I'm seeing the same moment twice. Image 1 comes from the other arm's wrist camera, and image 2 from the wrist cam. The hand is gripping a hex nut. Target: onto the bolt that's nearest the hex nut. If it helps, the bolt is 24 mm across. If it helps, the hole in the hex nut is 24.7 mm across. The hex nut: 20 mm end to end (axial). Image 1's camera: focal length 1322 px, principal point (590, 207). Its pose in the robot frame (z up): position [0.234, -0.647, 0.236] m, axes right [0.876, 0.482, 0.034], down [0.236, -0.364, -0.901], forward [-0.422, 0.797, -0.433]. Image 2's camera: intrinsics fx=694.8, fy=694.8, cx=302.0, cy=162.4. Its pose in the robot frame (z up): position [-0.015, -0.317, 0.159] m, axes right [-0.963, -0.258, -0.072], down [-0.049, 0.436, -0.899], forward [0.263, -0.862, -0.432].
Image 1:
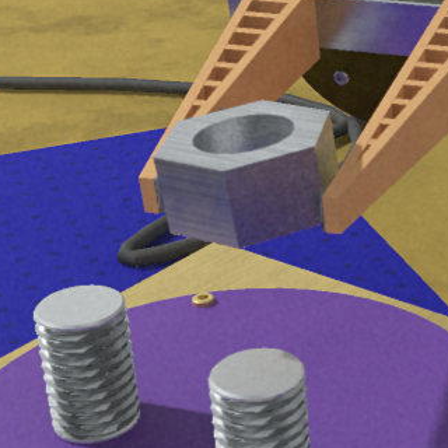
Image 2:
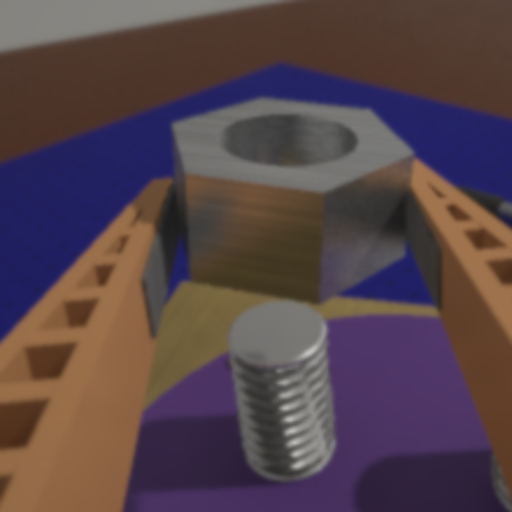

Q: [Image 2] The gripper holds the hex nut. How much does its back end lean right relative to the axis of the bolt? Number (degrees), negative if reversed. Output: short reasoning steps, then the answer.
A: Lower end at (286, 238)
20 mm back along its center line: (288, 139)
If it were straight, that would be at (277, 141)
The difference has a component of 11.2 px right
At about 5.68 px/mm, that's 11.2 / 5.68 = 2.0 mm
Its back end leans asin(2.0 / 20) = 6° that way, so its lower end points left
Answer: 6
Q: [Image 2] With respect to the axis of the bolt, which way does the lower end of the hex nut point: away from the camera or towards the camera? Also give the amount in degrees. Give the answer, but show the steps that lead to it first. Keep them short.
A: Lower end at (286, 238)
20 mm back along its center line: (288, 139)
If it were straight, that would be at (277, 141)
The difference has a component of 1.0 px away from the camera
At about 2.28 px/mm, that's 1.0 / 2.28 = 0.4 mm
Its back end leans asin(0.4 / 20) = 1° that way, so its lower end points towards the camera
Answer: towards, 1°
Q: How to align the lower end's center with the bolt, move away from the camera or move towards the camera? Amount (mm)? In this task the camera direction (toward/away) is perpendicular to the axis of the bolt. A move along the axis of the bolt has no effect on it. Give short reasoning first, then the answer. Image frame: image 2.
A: Image 2: lower end at (286, 238), bolt at (276, 329)
Image 1: lower end at (258, 208), bolt at (256, 371)
Let g be the gap along the axis, d the offset away from image 2's camera, and s the offset to the right in image 2
s ≈ 4.0 mm
In image 2 it looks 16.4 mm out along the axis: 0.78 g + 0.63 d - 0.01 s = 16.4
In image 1 it looks 40.3 mm out along the axis: 0.85 g - 0.49 d + 0.22 s = 40.3
Solving: g = 35.8 mm, d = -18.3 mm
Answer: away, 18.3 mm
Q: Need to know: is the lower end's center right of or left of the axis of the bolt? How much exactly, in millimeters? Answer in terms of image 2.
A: right, 4.0 mm
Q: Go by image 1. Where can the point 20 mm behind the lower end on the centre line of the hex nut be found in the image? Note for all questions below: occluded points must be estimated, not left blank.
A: (244, 134)
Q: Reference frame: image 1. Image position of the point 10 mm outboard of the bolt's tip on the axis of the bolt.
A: (253, 336)
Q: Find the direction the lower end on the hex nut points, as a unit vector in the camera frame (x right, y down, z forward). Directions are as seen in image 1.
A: [0.07, 0.90, 0.44]
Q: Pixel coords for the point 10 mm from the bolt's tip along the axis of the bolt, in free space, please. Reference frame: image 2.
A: (272, 294)
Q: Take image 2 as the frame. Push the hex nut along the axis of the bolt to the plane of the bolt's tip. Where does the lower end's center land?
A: (300, 383)
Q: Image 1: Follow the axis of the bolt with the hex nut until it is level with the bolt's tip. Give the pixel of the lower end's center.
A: (268, 331)
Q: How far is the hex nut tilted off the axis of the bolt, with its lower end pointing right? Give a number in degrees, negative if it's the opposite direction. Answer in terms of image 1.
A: 6
